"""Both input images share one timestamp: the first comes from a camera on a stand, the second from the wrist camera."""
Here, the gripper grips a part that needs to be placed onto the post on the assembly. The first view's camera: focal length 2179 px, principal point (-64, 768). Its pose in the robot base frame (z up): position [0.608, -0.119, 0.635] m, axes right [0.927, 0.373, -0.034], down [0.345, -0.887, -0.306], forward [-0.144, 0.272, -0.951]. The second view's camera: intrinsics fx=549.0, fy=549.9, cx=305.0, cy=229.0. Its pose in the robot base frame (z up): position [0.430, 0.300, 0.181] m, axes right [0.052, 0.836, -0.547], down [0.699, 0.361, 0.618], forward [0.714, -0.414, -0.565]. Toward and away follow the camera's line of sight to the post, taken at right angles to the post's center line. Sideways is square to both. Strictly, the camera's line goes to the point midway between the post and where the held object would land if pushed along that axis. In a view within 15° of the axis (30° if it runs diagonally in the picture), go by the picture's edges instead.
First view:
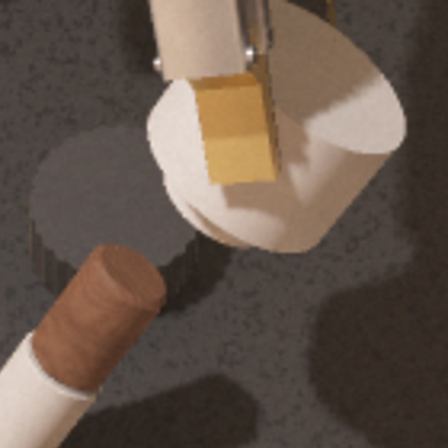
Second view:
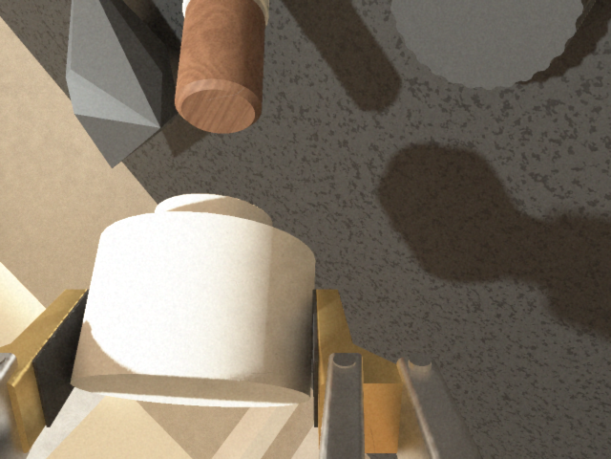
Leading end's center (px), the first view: (214, 203)
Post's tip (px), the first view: (133, 272)
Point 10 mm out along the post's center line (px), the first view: (152, 246)
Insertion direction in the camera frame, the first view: [-0.48, 0.56, 0.67]
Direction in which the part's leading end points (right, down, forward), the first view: [-0.47, 0.54, 0.70]
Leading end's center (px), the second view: (214, 220)
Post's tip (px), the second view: (218, 112)
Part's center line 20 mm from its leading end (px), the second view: (206, 287)
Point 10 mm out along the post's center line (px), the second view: (216, 141)
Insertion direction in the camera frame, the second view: [0.00, -0.91, 0.41]
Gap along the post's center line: 32.0 mm
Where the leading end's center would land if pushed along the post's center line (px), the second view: (221, 125)
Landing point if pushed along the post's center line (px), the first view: (151, 286)
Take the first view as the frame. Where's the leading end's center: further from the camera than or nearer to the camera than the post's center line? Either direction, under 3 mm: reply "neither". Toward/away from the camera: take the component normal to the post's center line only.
neither
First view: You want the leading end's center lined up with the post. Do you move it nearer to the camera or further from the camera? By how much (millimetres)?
0.0 mm
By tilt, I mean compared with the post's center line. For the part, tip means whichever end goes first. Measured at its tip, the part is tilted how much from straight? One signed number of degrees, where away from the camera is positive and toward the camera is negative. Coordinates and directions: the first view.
+2°
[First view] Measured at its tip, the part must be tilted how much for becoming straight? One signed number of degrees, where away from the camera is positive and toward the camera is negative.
-2°
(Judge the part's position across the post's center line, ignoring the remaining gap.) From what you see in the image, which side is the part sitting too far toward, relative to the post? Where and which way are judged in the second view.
The right
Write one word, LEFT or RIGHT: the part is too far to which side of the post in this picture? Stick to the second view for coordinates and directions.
RIGHT
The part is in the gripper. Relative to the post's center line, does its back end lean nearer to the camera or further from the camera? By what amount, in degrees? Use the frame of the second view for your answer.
Further, 1°
